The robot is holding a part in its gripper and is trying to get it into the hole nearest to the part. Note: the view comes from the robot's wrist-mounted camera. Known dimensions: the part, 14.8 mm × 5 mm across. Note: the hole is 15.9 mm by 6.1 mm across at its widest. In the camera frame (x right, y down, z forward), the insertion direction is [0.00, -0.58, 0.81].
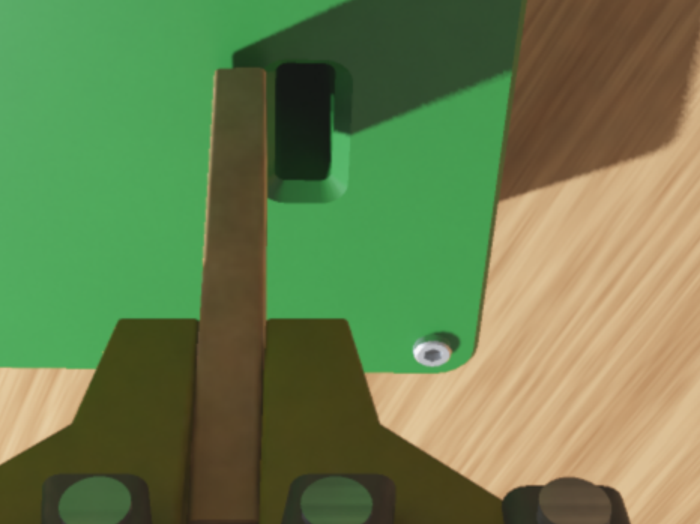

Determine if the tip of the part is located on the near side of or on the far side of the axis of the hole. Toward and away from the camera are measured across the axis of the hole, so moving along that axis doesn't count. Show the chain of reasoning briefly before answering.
Tip at (241, 124), hole at (304, 134)
Gap along the axis ≈ 1.3 mm
Pushed straight in, it lands at (242, 115)
Its miss has a component of 16.8 px to the near side
Scale that way ≈ 7.51 px/mm
Offset = 16.8 / 7.51 = 2.2 mm
Answer: near side

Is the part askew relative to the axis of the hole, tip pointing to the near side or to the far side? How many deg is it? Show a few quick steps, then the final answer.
If it were straight, the part would be seen about 40° from end-on
It's seen about 41° from end-on
Its back end leans 41 - 40 = 1° to the far side, so its tip points to the near side
Answer: near side, 1 degree

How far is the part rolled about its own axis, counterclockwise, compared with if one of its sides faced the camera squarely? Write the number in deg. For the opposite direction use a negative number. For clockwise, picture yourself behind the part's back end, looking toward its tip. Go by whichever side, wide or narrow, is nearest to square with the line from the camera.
3

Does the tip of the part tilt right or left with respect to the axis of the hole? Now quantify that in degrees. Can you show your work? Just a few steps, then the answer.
Tip at (241, 124)
30 mm back along its center line: (233, 362)
If it were straight, that would be at (228, 360)
The difference has a component of 5.7 px right
At about 12.14 px/mm, that's 5.7 / 12.14 = 0.5 mm
Its back end leans asin(0.5 / 30) = 1° that way, so its tip points left
Answer: left, 1 degree
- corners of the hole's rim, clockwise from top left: (275, 72), (336, 73), (331, 191), (274, 191)
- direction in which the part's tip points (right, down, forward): [-0.01, -0.59, 0.81]
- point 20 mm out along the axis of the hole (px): (304, 278)
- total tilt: 1 degree
